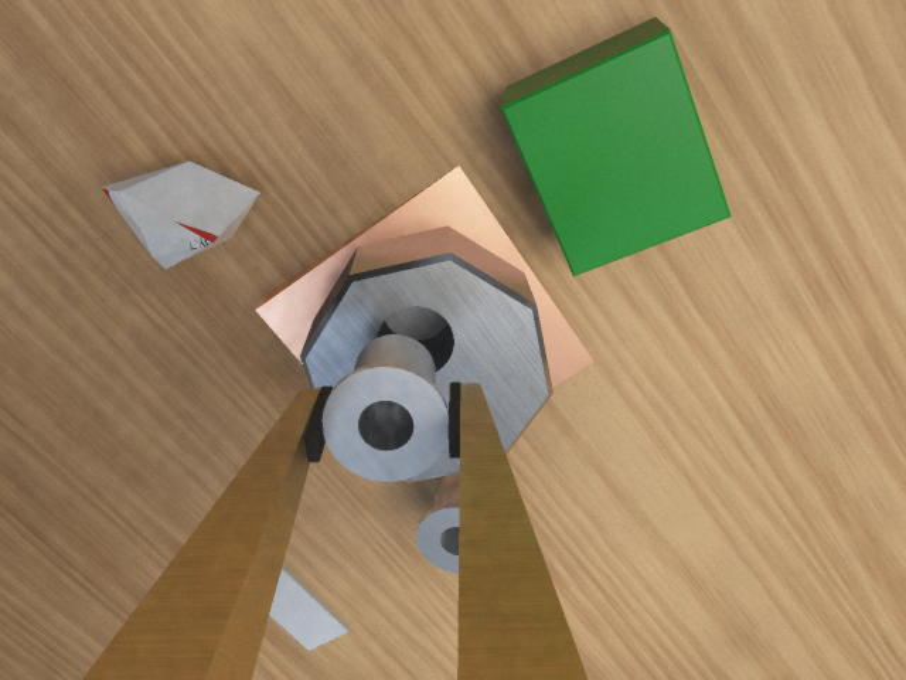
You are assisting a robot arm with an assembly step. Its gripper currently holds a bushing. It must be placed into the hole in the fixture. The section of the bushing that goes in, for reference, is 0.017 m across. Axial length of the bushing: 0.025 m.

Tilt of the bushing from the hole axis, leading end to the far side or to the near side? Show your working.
Leading end at (395, 372)
20 mm back along its center line: (388, 413)
If it were straight, that would be at (391, 418)
The difference has a component of 3.8 px to the near side
At about 4.75 px/mm, that's 3.8 / 4.75 = 0.8 mm
Its back end leans asin(0.8 / 20) = 2° that way, so its leading end points to the far side
So: far side
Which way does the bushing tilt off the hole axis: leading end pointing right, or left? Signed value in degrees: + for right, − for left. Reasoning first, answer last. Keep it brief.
Leading end at (395, 372)
20 mm back along its center line: (388, 413)
If it were straight, that would be at (391, 418)
The difference has a component of 3.4 px left
At about 5.39 px/mm, that's 3.4 / 5.39 = 0.6 mm
Its back end leans asin(0.6 / 20) = 2° that way, so its leading end points right
So: 2
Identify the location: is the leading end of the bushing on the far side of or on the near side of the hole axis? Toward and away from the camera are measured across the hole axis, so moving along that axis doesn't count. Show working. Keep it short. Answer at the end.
Leading end at (395, 372), hole at (415, 342)
Gap along the axis ≈ 12.2 mm
Pushed straight in, it lands at (397, 349)
Its miss has a component of 8.0 px to the far side
Scale that way ≈ 4.1 px/mm
Offset = 8.0 / 4.1 = 2.0 mm
So: far side
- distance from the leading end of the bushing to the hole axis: 4.4 mm
